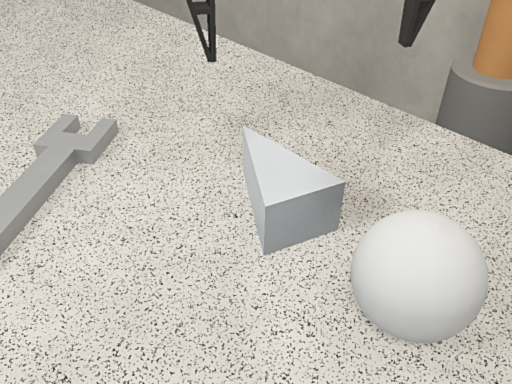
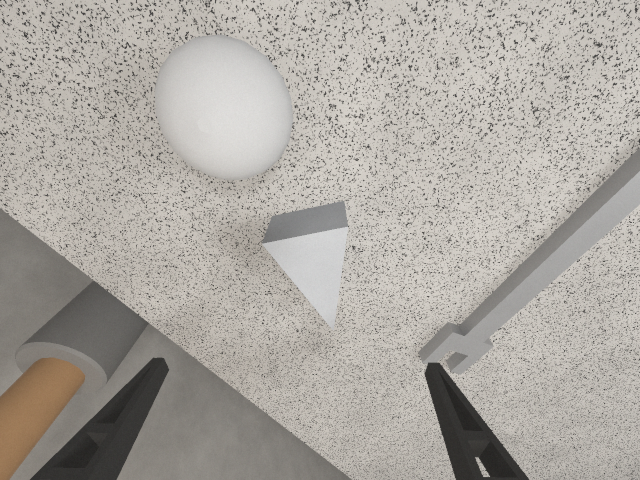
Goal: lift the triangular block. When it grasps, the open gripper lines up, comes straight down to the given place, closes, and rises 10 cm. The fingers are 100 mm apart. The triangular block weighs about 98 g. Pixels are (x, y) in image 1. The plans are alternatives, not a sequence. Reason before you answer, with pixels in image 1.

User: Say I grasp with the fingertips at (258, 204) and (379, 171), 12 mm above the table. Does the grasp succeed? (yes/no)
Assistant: Way in: a finger hits the triangular block at (254, 168).
Answer: no

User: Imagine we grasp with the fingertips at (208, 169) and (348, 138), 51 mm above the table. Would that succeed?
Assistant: Way in: clear.
Between the pads: nothing. They close 10 mm short of it.
Answer: No

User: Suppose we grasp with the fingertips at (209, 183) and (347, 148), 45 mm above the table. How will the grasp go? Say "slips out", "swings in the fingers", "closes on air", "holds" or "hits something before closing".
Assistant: Way in: clear.
Between the pads: nothing. They close 4 mm short of it.
Answer: closes on air
